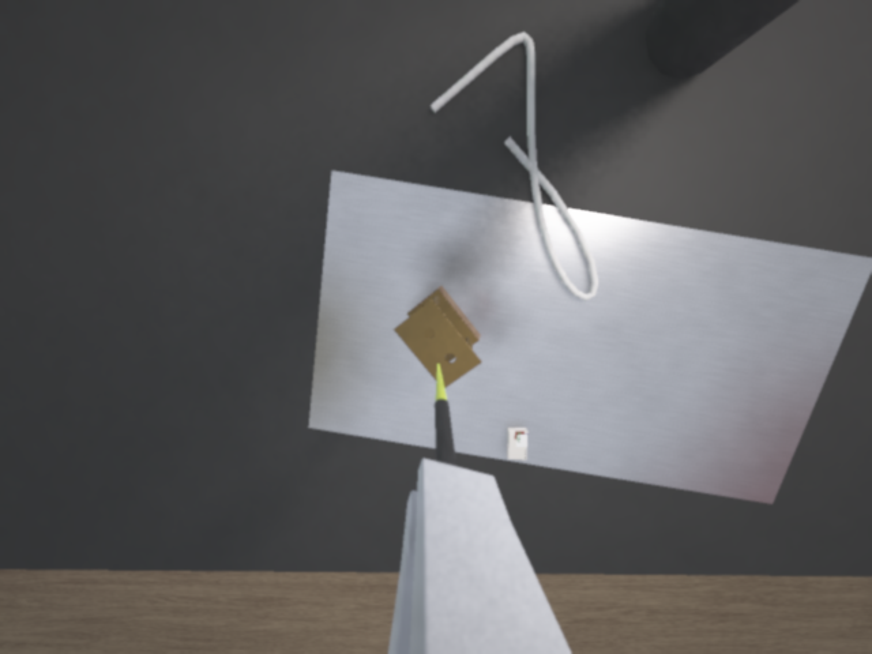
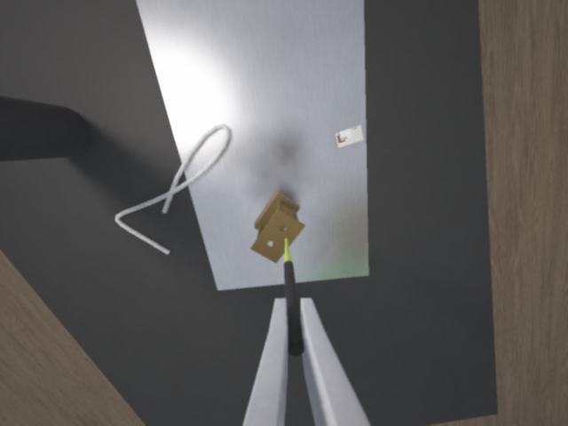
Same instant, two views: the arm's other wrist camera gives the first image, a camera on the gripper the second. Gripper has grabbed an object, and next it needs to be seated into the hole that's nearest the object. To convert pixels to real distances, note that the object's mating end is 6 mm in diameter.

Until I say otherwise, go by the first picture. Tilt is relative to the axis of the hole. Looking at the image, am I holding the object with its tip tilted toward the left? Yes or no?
Yes

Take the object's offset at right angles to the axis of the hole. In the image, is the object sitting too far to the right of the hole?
No

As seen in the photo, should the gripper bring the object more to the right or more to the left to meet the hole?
It should bring it more to the right.

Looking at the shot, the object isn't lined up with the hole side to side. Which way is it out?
Left

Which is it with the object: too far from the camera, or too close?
Too far from the camera, 2.2 mm.
